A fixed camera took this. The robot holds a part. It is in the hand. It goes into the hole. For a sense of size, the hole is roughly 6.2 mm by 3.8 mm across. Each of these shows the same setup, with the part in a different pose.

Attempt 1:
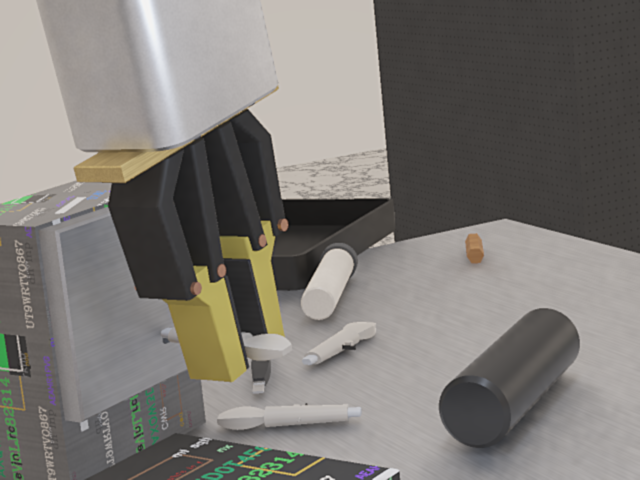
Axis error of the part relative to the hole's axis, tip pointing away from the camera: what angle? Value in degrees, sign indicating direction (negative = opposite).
0
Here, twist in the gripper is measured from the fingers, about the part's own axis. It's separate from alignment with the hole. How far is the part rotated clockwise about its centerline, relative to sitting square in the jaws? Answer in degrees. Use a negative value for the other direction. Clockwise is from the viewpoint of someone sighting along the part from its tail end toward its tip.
4
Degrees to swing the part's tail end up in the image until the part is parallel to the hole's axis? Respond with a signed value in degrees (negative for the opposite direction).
2
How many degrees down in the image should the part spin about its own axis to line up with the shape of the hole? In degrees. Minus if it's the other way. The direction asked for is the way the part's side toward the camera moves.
-5
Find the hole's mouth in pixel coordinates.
(167,338)

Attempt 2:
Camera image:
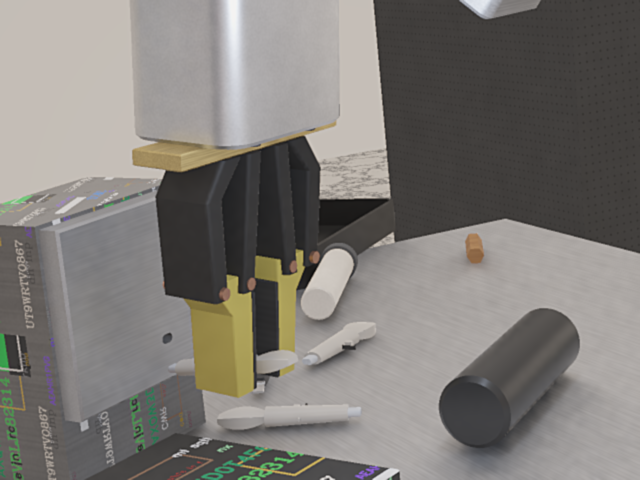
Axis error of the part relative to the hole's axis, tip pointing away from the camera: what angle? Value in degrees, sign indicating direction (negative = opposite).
3
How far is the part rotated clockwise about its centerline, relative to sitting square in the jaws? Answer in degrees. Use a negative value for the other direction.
0
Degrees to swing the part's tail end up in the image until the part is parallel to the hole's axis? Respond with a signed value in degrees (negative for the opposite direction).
-8
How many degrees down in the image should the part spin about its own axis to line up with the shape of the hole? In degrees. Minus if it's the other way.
1
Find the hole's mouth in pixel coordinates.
(167,338)

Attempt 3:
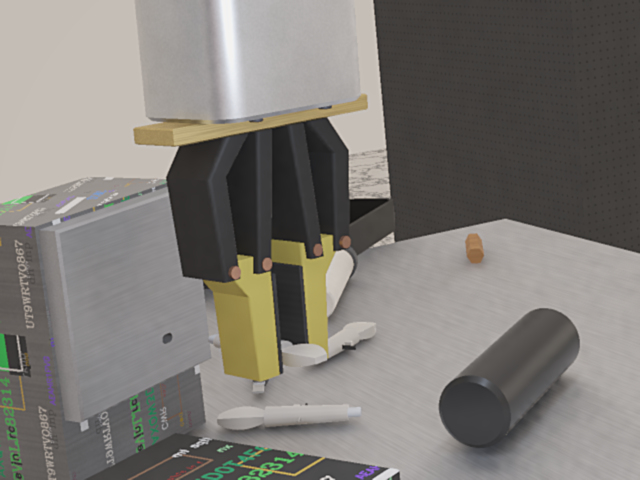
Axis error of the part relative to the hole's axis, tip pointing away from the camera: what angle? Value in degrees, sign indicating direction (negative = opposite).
10
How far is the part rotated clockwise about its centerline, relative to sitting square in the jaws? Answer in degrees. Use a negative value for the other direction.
0
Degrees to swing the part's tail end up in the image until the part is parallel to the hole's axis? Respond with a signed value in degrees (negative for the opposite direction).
3
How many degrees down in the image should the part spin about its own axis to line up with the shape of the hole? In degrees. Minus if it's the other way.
2
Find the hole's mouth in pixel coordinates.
(167,338)

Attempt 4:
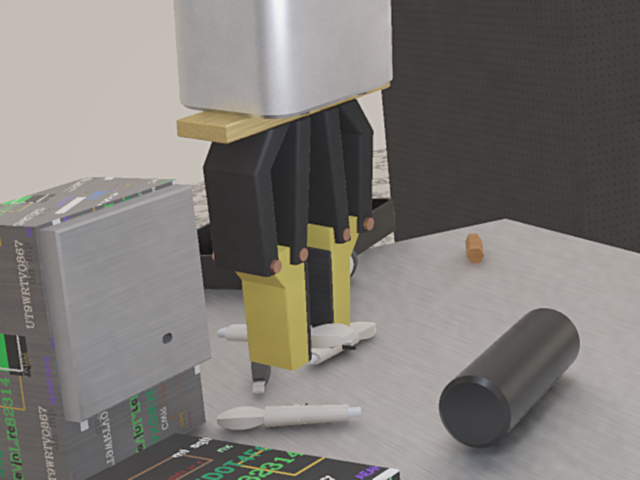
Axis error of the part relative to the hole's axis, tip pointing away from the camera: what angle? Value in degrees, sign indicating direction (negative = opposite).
1
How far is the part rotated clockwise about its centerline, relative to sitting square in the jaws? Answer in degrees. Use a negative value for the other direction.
0
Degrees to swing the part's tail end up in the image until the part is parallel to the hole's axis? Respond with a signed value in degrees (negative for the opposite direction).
-3
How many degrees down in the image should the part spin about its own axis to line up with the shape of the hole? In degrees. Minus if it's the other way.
-2
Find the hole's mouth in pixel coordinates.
(167,338)

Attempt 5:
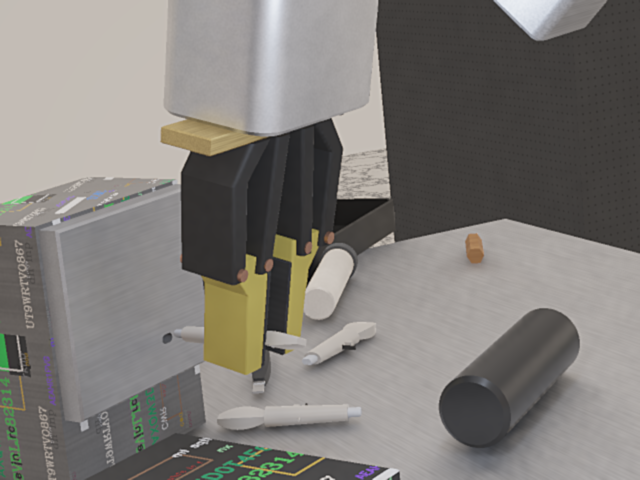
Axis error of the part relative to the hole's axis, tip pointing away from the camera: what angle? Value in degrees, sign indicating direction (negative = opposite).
1
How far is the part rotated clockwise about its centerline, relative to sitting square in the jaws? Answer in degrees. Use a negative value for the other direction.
25
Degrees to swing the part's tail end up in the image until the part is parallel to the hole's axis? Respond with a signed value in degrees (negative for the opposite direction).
-1
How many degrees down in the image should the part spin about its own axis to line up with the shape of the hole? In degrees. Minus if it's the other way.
25
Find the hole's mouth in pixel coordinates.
(167,338)

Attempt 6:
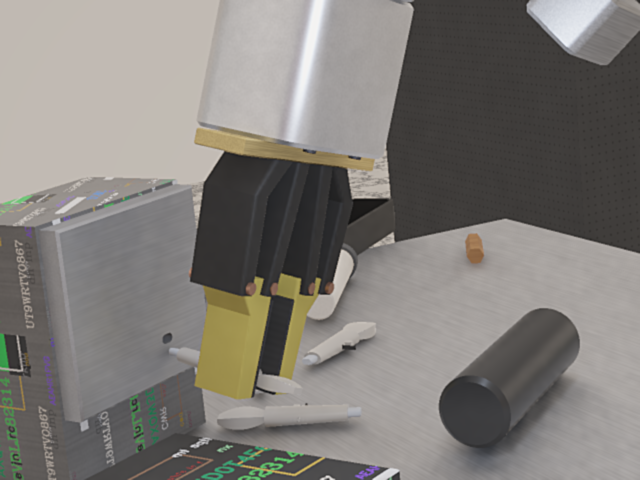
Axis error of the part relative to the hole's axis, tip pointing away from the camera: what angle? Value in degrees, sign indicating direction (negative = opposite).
-5
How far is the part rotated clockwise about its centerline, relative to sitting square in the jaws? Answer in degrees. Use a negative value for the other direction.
6
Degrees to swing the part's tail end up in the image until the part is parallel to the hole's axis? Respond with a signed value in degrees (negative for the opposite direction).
9
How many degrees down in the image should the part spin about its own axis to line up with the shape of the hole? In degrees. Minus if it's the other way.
22
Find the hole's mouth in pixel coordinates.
(167,338)
